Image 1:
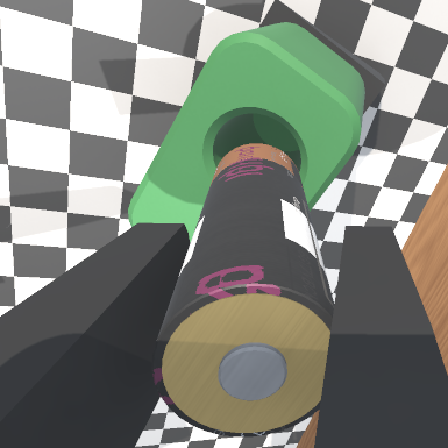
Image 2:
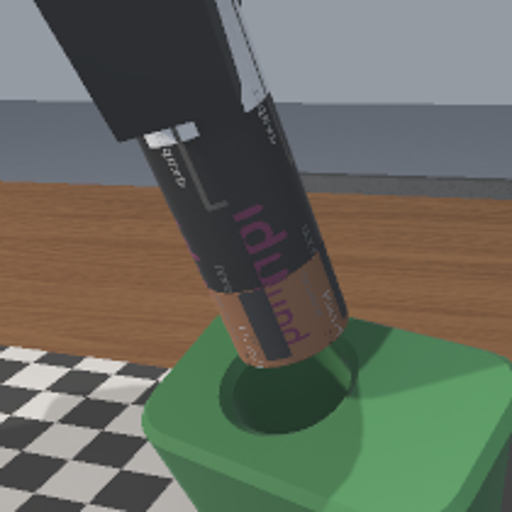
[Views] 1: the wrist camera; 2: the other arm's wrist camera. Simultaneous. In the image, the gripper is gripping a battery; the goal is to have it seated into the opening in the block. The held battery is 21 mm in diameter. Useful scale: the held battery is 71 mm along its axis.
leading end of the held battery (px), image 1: (258, 185)
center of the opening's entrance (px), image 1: (255, 160)
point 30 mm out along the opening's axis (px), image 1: (221, 206)
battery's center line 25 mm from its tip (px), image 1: (257, 222)
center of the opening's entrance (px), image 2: (287, 378)
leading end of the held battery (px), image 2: (293, 333)
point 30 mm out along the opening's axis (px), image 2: (233, 251)
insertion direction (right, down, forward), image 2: [0.25, 0.60, 0.76]
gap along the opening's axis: 8.5 mm
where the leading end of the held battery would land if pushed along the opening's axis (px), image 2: (306, 365)
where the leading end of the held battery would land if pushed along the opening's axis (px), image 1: (265, 174)
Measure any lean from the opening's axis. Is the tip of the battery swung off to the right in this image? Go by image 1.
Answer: No.
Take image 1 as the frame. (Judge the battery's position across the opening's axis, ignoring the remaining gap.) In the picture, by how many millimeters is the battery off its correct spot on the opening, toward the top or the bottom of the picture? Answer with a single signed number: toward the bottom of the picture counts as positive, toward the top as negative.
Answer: +3.7 mm
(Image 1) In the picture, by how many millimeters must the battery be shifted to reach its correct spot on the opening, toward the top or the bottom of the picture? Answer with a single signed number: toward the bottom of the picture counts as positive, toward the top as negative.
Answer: -3.7 mm
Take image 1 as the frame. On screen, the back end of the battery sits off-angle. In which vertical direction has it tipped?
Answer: Up
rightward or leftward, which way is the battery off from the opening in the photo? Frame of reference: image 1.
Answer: rightward
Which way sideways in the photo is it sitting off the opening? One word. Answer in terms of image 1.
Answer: right
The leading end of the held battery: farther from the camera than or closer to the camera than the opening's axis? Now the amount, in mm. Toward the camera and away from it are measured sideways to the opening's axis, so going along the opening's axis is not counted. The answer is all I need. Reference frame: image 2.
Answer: 1.3 mm farther
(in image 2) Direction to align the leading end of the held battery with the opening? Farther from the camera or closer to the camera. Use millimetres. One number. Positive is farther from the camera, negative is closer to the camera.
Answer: -1.3
